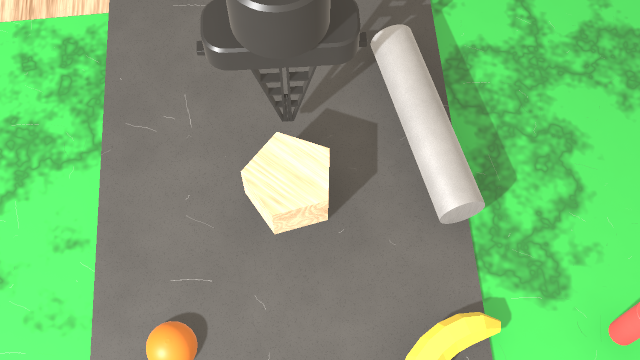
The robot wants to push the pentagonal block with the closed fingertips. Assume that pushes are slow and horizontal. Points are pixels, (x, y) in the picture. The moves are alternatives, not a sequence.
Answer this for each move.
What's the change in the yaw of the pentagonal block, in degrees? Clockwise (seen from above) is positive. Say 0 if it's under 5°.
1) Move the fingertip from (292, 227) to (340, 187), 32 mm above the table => -20
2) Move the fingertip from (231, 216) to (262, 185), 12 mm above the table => 18
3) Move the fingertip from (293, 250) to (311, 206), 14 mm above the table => -10
